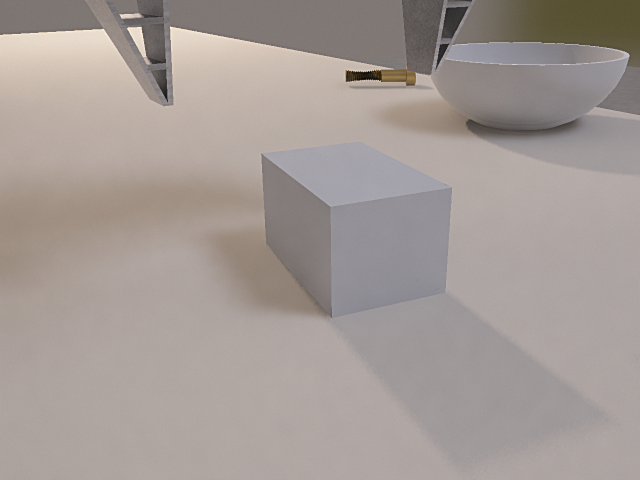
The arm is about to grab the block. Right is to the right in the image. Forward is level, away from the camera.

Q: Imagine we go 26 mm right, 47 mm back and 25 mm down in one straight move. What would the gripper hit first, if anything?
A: Nothing
